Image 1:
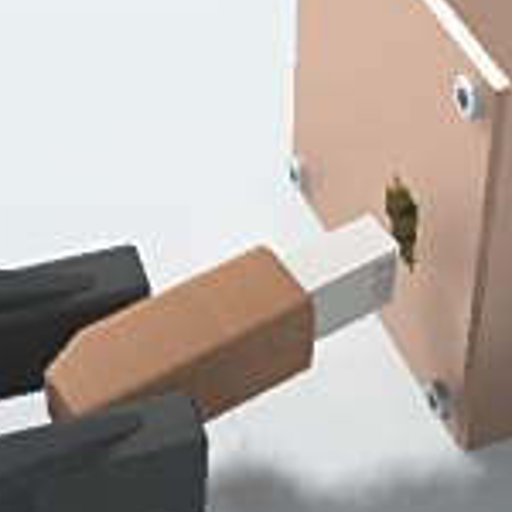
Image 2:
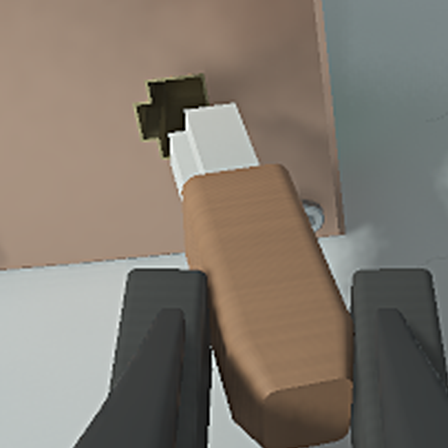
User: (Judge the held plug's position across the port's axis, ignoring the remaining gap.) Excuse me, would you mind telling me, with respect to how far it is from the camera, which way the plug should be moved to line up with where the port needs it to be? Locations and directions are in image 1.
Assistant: Farther from the camera
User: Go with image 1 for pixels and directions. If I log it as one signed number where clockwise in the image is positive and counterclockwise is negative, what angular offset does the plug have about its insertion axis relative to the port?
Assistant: 6°
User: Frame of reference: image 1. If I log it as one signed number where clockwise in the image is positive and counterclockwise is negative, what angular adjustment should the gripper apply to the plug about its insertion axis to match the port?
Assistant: -6°
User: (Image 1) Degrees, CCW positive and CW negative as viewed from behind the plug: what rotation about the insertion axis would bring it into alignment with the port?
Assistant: 6°
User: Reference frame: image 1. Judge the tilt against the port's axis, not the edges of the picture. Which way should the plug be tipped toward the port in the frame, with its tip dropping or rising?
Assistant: dropping
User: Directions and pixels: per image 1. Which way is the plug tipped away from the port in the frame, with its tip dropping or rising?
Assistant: rising
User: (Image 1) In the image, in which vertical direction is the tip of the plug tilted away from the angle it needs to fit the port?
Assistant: Up
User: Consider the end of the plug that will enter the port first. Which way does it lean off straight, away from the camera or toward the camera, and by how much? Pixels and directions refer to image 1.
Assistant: Away from the camera, 6°
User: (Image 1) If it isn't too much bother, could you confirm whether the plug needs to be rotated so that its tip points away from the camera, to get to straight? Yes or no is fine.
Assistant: No
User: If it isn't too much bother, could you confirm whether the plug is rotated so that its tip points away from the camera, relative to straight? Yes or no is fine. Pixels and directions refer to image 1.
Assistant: Yes
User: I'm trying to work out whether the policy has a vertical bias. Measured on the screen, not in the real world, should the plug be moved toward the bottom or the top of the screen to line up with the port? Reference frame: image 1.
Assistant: Top
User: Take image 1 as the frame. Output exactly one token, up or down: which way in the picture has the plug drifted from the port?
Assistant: down
